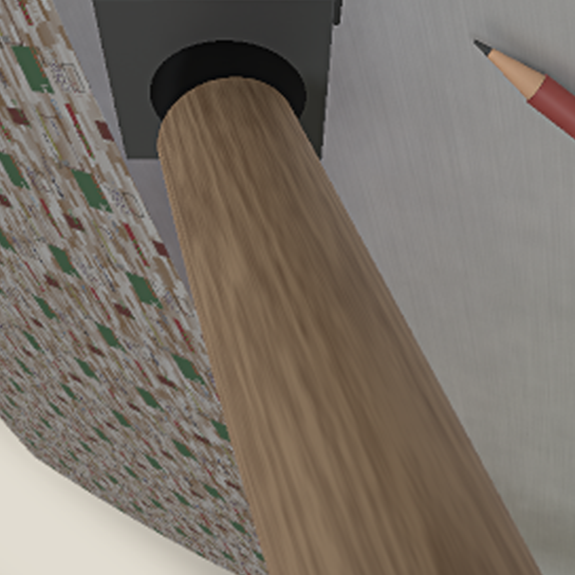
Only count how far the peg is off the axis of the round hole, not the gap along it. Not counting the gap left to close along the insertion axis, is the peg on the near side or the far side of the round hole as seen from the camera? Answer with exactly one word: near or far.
far
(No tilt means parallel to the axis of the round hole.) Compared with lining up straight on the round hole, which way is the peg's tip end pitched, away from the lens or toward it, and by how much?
Away from the lens, 17°
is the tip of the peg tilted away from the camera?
yes
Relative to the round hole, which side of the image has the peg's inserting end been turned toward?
Left
